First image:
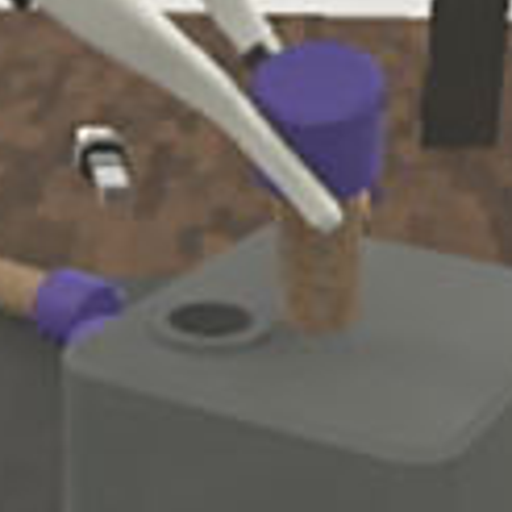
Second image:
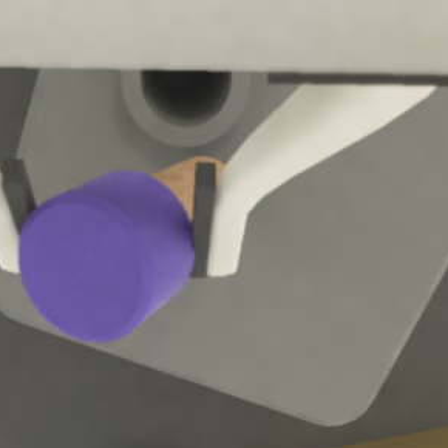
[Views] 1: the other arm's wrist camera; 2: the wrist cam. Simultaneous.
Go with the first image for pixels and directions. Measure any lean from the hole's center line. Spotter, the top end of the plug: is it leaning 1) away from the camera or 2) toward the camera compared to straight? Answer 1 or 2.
2

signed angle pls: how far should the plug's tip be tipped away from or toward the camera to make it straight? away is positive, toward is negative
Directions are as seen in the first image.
-21°

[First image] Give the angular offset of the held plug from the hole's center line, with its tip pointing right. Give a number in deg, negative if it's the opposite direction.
4

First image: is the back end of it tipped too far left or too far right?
left
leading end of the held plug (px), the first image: x=319, y=307
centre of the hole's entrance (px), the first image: x=210, y=318
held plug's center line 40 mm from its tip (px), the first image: x=316, y=108
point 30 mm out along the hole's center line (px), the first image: x=215, y=142
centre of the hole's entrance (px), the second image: x=186, y=79
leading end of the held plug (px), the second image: x=203, y=195
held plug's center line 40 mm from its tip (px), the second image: x=99, y=261
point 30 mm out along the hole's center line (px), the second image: x=188, y=111
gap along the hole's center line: 2.5 mm
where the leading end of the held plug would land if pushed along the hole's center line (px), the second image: x=202, y=191
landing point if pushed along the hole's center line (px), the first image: x=319, y=320
